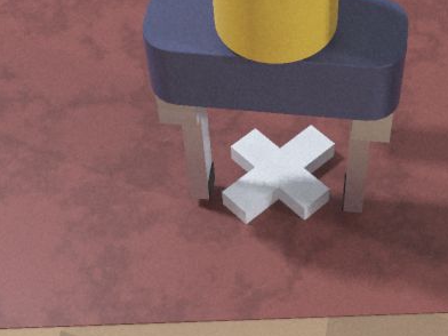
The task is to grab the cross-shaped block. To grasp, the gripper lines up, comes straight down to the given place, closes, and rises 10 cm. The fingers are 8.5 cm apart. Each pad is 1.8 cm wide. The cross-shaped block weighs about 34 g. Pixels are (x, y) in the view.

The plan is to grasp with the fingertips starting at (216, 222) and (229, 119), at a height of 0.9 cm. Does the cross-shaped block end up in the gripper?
No.
